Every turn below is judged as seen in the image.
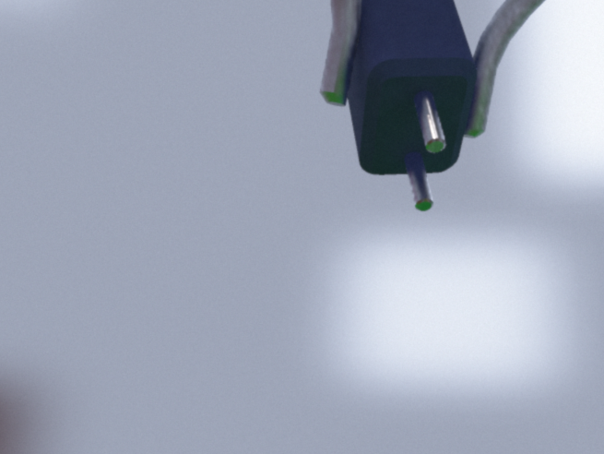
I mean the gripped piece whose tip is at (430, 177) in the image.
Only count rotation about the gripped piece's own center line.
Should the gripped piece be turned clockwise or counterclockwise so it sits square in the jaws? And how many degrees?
18.0° clockwise
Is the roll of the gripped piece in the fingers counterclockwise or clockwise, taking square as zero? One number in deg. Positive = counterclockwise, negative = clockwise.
18.0
